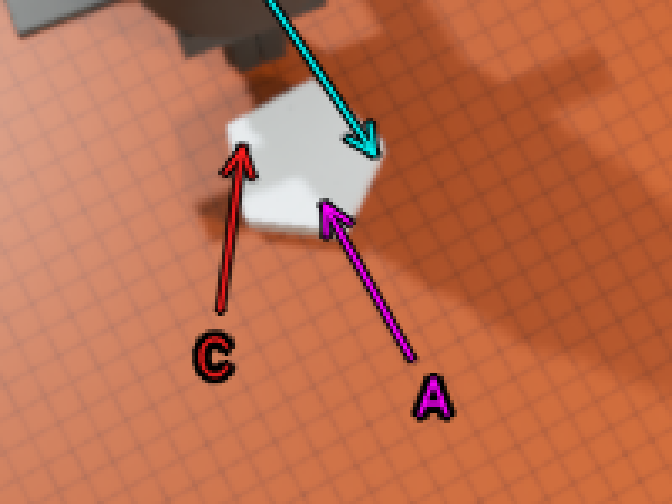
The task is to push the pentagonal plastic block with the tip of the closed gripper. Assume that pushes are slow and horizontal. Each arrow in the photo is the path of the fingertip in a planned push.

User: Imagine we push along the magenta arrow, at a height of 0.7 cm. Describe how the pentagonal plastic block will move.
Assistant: It slides along with almost no turn.
